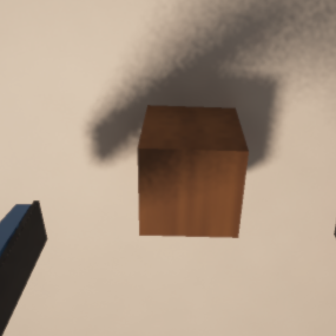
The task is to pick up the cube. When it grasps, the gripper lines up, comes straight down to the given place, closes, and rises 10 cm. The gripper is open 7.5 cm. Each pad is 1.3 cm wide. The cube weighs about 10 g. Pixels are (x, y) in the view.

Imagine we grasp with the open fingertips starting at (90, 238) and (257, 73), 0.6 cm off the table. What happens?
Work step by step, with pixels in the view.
Way in: clear.
The fingers overlap it by 1.9 cm from their tips.
Width at the pads: 3.5 cm
Once gripped, the pads press on it head-on.
Weight: about 10 g
Center of mass: (190, 167), 0.3 cm horizontally from the middle of where it's gripped
The pads can hold that.
Answer: It's held firmly, and lifts cleanly.
